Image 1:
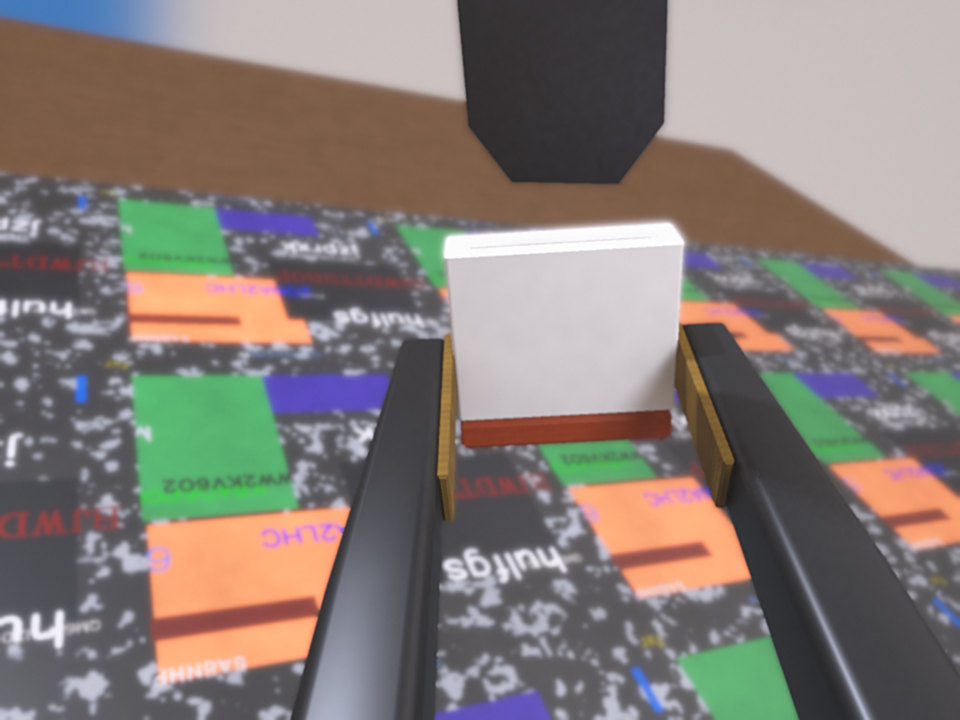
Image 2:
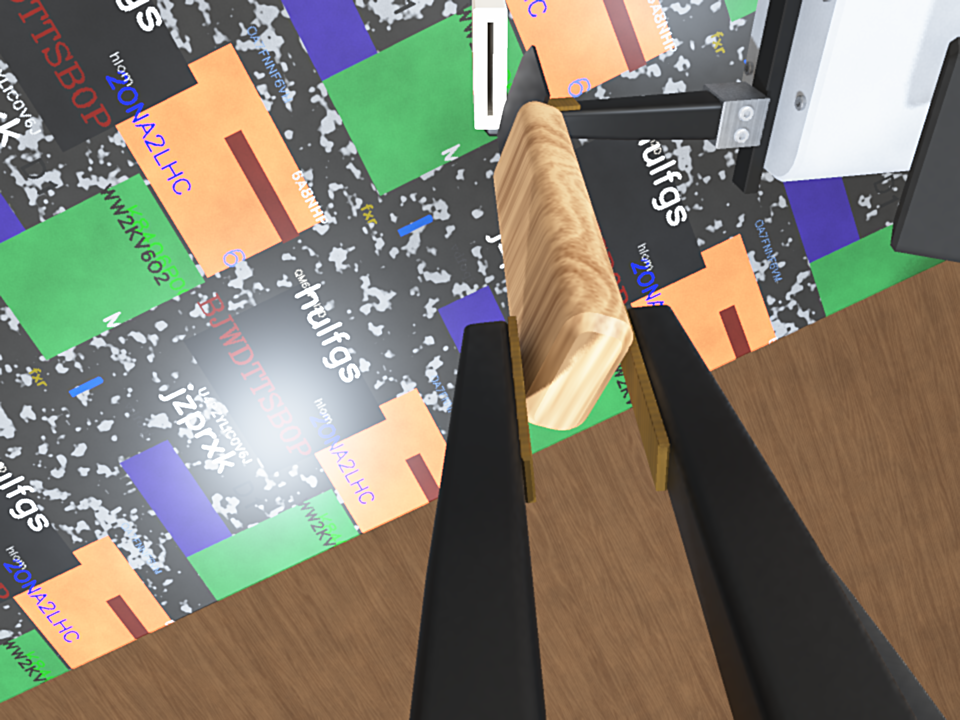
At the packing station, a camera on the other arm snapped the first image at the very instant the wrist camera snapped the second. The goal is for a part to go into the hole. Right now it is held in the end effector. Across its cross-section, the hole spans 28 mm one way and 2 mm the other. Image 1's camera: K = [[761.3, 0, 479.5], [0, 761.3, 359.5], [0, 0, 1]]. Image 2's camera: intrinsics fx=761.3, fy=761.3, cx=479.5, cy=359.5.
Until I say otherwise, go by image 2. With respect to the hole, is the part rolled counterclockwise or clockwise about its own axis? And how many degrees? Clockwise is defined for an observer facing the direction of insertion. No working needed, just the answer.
Clockwise, 20°
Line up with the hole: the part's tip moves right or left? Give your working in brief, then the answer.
Leading end at (513, 82), hole at (490, 71)
Gap along the axis ≈ 10.6 mm
Pushed straight in, it lands at (511, 71)
Its miss has a component of 20.7 px right
Scale that way ≈ 3.3 px/mm
Offset = 20.7 / 3.3 = 6.3 mm
So: Left
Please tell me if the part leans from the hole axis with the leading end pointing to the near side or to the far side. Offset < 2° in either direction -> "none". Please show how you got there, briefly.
If it were straight, the part would be seen about 18° from end-on
It's seen about 19° from end-on
Its tail end leans 19 - 18 = 1° to the far side, so its leading end points to the near side
So: none
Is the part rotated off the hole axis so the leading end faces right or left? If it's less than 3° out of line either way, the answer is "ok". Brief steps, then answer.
Leading end at (513, 82)
50 mm back along its center line: (528, 153)
If it were straight, that would be at (526, 149)
The difference has a component of 1.5 px right
At about 4.16 px/mm, that's 1.5 / 4.16 = 0.4 mm
Its tail end leans asin(0.4 / 50) = 0° that way
So: ok
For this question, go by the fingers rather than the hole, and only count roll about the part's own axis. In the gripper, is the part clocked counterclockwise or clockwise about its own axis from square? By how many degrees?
Clockwise, 26°
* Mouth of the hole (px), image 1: (560, 240)
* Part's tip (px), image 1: (564, 183)
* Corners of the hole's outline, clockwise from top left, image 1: (470, 243), (651, 232), (653, 236), (470, 247)
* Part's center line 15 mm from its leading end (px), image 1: (560, 70)
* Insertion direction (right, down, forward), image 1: [0.06, 0.88, 0.47]
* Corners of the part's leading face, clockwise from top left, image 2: (522, 56), (524, 57), (505, 106), (503, 106)
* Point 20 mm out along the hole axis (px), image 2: (493, 93)
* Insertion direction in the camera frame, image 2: [-0.03, -0.61, 0.79]
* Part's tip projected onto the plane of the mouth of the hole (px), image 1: (565, 254)
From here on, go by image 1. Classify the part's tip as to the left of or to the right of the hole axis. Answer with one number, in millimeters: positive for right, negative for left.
0.6
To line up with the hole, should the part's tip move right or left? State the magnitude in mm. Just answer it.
Left, 0.6 mm
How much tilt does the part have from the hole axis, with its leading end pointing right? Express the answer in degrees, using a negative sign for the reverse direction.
1
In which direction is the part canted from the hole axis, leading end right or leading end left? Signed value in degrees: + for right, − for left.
1
